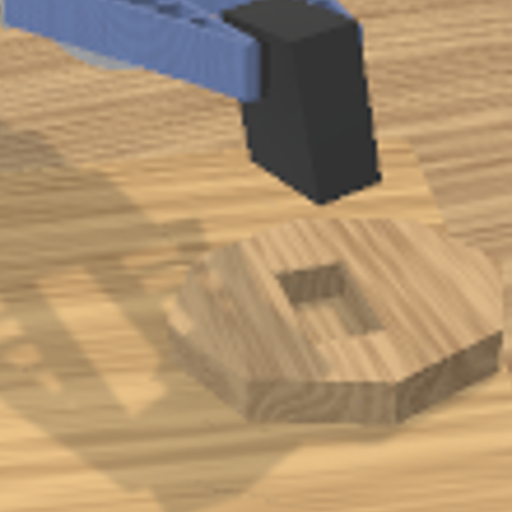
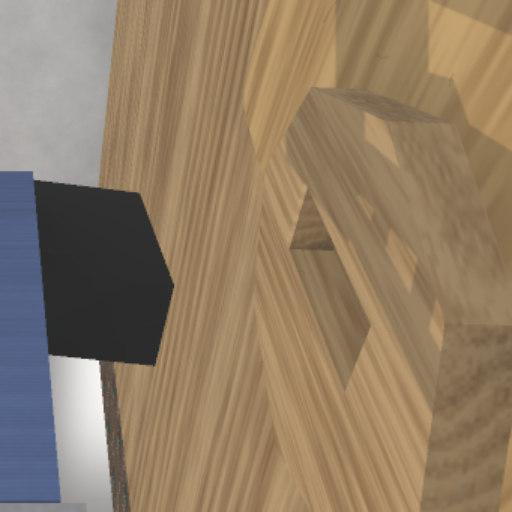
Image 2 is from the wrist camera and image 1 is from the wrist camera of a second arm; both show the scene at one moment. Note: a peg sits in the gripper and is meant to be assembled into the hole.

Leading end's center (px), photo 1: [313, 170]
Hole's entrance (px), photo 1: [328, 298]
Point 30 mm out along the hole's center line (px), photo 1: [322, 201]
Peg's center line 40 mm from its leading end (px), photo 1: [288, 27]
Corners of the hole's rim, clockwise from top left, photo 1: [275, 271], [342, 260], [385, 328], [312, 342]
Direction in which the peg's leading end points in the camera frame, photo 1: [0.13, 0.81, 0.57]
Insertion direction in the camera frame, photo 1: [0.03, 0.83, 0.55]
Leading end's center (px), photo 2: [146, 271]
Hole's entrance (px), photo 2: [321, 281]
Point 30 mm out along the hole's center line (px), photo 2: [185, 277]
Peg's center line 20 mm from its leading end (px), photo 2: [55, 260]
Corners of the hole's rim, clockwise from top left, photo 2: [304, 185], [368, 324], [341, 393], [285, 249]
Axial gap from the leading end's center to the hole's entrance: 38.9 mm
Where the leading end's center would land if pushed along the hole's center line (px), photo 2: [324, 277]
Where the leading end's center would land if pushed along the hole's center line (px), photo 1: [320, 299]

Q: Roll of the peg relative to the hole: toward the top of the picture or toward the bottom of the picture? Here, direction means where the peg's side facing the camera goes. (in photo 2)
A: Up

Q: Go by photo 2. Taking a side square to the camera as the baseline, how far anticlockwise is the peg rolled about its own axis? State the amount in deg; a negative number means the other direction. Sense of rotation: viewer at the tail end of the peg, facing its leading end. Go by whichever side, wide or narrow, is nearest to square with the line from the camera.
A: -30.3

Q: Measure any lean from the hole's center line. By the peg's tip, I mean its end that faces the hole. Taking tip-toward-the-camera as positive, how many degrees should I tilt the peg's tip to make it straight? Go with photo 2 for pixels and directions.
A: 4.5 degrees

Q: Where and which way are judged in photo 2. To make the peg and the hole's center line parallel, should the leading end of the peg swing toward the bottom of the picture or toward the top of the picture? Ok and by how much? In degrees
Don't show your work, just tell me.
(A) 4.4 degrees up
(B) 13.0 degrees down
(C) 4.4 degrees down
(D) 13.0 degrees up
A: A

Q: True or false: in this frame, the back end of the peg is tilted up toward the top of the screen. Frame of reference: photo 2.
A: True

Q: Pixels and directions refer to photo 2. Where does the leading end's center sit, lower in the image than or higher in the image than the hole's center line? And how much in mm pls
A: Higher, 0.9 mm

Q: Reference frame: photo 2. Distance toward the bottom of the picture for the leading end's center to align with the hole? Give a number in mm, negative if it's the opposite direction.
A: 0.9

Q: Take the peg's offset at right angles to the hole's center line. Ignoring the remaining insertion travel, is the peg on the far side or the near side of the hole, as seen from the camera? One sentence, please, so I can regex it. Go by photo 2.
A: It is on the near side.

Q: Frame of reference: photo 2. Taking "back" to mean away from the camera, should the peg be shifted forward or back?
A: back

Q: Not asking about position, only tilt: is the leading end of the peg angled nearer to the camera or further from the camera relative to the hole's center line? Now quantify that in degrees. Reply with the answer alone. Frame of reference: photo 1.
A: Further, 1.4 degrees
